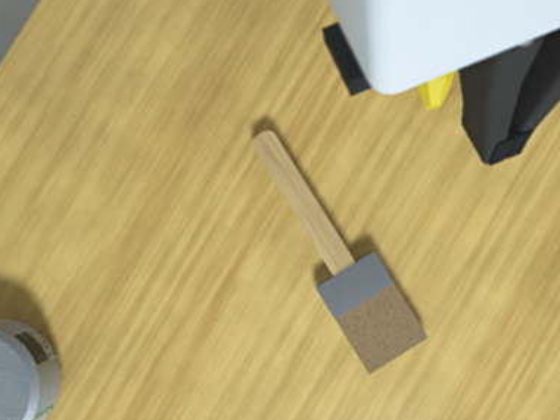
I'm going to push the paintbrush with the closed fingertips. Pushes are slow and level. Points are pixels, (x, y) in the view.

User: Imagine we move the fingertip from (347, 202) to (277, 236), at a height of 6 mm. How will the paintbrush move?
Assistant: It slides, and turns counterclockwise by about 30° (seen from above).

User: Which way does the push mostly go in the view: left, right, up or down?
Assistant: left
